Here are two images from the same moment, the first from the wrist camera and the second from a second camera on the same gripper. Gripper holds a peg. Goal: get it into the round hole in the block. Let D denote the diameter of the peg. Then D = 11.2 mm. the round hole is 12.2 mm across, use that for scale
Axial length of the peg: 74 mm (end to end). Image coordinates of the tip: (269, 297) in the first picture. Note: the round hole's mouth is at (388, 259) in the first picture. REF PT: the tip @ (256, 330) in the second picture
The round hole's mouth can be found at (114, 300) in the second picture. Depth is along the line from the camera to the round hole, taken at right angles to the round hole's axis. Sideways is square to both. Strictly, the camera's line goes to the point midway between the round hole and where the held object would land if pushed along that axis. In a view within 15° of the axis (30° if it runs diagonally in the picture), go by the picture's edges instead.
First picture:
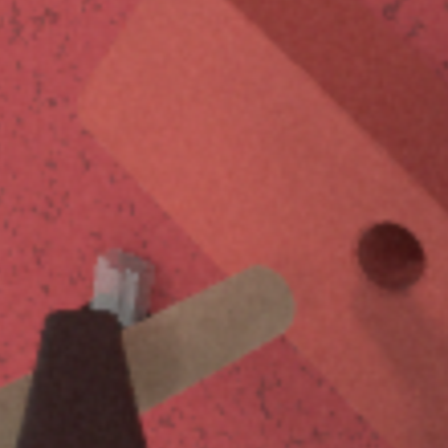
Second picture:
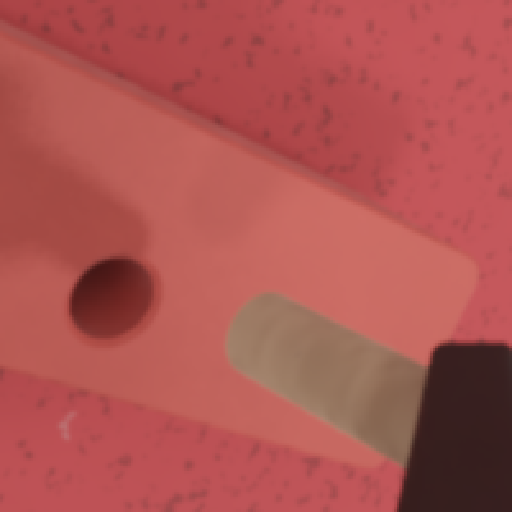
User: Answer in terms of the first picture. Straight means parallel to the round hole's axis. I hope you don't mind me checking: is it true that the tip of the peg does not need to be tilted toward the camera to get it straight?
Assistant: Yes
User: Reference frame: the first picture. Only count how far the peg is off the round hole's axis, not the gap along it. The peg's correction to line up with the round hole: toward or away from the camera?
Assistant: Toward
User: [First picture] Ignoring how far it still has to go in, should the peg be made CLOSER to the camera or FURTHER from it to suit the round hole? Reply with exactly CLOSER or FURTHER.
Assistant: CLOSER
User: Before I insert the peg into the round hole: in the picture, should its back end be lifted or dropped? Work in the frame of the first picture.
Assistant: Dropped
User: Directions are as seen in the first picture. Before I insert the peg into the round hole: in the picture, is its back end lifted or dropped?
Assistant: Lifted
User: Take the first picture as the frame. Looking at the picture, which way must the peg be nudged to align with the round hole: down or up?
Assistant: Down
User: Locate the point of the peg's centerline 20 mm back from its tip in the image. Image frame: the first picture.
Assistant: (181, 345)
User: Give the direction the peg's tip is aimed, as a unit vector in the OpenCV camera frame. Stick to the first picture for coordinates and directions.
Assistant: [0.73, -0.19, 0.65]
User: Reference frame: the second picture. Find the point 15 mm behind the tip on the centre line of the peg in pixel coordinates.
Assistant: (331, 370)
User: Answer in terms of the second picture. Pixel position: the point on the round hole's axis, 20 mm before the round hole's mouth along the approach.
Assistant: (172, 357)
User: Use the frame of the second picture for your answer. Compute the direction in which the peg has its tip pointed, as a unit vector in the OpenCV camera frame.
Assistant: [-0.73, -0.19, 0.65]
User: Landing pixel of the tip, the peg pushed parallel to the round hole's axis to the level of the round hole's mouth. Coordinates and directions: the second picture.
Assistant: (189, 274)
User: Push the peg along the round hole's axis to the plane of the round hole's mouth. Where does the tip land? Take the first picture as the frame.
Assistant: (326, 247)
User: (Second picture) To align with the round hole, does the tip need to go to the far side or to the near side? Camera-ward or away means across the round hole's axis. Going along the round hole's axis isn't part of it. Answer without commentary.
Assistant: near side
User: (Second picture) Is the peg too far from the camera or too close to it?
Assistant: Too far from the camera, by 6.1 mm.
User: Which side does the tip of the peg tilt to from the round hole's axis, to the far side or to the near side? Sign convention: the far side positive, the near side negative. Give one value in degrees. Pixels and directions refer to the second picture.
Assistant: -7
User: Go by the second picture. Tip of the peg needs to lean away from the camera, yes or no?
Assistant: Yes
